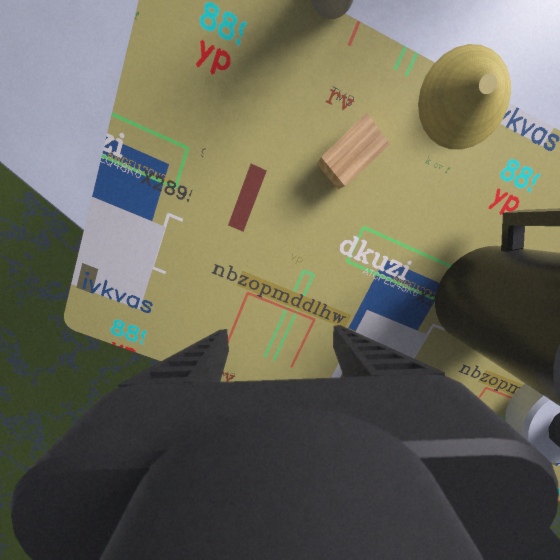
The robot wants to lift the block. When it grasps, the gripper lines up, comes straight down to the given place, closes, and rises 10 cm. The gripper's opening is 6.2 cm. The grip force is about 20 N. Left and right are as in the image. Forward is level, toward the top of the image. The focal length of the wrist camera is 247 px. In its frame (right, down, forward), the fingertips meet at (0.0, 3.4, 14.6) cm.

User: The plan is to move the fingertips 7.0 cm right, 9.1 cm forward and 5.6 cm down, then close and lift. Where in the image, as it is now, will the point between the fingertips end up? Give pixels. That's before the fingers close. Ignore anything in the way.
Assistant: (375, 187)

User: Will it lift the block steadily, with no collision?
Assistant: No

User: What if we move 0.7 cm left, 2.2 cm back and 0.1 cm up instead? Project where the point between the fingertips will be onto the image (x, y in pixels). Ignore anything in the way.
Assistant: (268, 371)

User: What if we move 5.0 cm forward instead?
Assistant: (280, 254)
